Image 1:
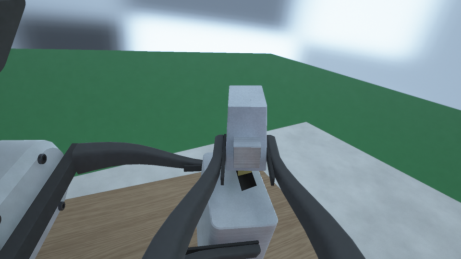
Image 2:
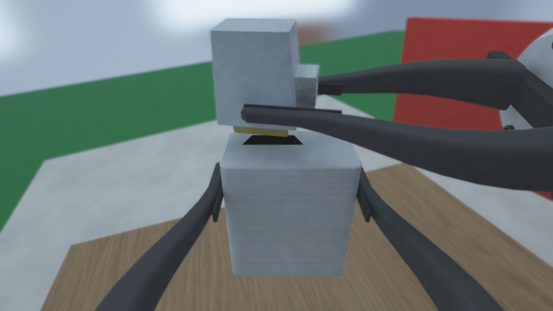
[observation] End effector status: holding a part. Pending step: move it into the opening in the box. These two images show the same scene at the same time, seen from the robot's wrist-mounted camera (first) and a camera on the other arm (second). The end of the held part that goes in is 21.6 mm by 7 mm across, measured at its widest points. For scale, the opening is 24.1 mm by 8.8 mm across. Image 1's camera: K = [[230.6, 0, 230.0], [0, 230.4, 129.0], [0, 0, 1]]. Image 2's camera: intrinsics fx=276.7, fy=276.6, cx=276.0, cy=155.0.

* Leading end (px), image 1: (244, 162)
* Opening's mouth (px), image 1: (244, 173)
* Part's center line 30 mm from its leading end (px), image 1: (245, 112)
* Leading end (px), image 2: (262, 130)
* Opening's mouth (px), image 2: (272, 139)
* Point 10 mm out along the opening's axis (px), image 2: (272, 116)
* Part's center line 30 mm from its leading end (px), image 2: (257, 53)
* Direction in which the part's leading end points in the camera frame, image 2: [0.03, 0.78, 0.62]
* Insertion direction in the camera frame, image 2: [0.00, 0.87, 0.50]
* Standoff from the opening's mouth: 4.4 mm
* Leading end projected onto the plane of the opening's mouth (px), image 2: (263, 139)
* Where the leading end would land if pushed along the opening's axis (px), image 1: (242, 168)

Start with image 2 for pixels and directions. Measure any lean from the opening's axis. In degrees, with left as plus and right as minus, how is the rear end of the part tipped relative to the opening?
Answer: +2°

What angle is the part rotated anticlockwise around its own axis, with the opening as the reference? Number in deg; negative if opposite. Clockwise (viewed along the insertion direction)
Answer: -11

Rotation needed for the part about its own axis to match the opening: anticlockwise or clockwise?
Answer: Anticlockwise

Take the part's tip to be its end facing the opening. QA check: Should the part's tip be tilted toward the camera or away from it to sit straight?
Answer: The tip should be tilted 9° toward the camera.

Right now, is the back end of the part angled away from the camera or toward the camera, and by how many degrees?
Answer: Toward the camera, 9 degrees
